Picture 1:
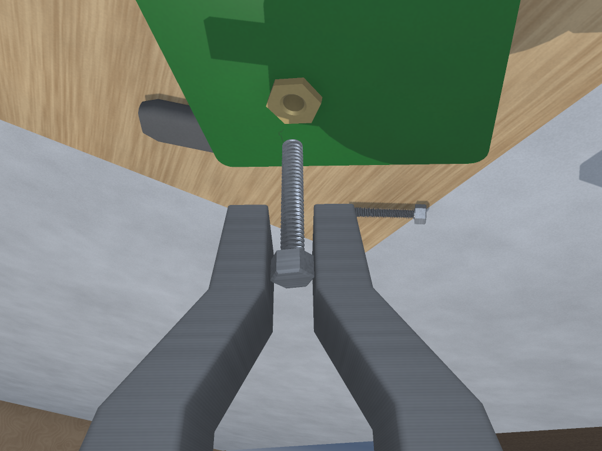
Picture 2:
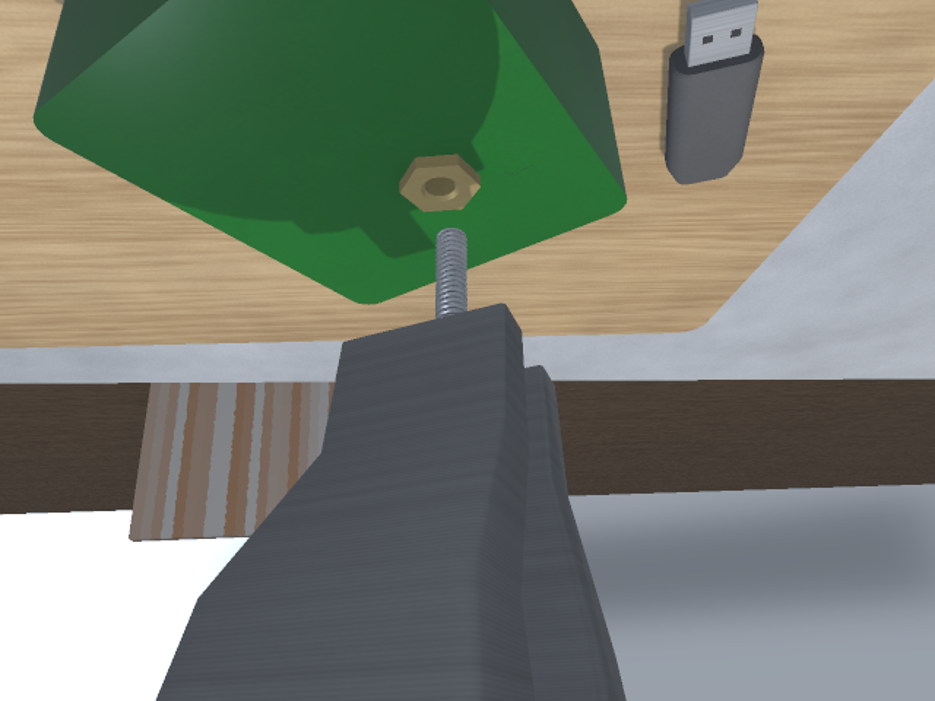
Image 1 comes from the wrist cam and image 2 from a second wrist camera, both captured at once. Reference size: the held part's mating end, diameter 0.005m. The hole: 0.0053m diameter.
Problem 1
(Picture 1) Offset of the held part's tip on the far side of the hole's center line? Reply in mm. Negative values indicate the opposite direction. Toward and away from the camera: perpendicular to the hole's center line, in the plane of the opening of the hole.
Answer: 1.9

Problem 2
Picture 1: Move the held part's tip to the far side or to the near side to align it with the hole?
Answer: near side

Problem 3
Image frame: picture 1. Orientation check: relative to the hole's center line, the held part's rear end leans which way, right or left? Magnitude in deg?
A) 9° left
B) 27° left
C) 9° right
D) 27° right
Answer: C

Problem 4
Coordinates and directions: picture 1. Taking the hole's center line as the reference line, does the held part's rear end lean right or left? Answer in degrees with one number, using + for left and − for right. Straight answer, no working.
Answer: -9

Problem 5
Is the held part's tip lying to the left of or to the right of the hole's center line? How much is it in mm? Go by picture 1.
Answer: right, 2.1 mm

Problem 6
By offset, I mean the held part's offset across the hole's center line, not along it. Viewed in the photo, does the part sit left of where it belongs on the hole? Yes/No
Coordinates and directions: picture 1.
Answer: No

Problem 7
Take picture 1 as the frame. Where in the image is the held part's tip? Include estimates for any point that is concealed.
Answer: x=292, y=145

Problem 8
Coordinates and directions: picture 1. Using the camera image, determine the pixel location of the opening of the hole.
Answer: x=293, y=105

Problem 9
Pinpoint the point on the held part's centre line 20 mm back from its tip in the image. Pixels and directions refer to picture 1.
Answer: x=292, y=216

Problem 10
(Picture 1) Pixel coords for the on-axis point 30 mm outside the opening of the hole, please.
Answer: x=269, y=202

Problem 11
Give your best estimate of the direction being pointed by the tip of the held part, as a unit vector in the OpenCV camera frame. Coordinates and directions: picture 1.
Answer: [-0.01, -0.84, 0.54]

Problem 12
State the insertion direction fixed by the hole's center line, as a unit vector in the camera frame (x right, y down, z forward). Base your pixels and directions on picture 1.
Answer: [0.15, -0.83, 0.54]

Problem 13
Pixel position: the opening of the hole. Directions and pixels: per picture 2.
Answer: x=440, y=189

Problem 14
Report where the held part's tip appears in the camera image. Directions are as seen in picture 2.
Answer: x=451, y=237

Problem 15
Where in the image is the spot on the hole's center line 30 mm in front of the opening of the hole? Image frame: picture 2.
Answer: x=448, y=349

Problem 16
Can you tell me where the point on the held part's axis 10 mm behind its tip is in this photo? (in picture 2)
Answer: x=451, y=285

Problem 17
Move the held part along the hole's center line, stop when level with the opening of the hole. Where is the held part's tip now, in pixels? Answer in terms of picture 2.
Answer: x=448, y=180

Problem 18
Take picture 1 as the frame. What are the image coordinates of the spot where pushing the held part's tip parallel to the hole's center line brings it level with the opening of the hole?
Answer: x=299, y=112
